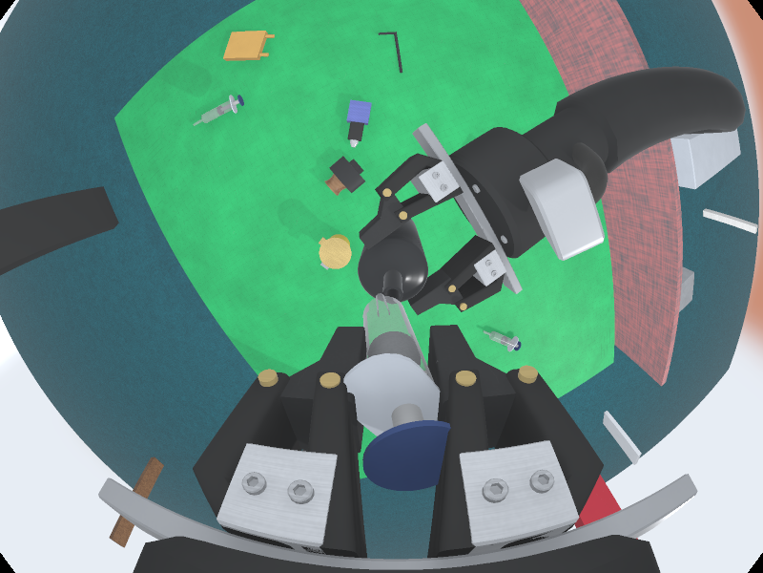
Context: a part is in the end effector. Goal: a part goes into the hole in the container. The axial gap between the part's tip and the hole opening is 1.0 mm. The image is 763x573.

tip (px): (380, 297)
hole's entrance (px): (392, 295)
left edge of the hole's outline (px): (385, 295)
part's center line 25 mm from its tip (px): (384, 317)
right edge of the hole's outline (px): (399, 295)
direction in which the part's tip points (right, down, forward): [-0.08, -0.29, 0.95]
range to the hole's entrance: 14.5 cm
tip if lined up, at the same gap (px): (392, 296)
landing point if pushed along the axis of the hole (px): (380, 296)
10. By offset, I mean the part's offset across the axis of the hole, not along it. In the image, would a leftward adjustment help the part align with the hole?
No
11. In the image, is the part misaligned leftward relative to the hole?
Yes
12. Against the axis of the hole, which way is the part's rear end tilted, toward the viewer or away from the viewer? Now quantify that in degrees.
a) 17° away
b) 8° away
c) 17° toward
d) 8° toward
d
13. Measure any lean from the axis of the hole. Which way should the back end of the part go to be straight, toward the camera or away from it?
Away from the camera, by 8°.
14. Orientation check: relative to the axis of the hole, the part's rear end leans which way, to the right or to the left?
right
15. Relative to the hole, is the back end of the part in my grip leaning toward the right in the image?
Yes
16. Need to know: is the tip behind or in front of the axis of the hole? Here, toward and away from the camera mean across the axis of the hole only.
behind
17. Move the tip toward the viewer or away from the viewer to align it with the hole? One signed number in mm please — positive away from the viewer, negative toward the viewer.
-1.0
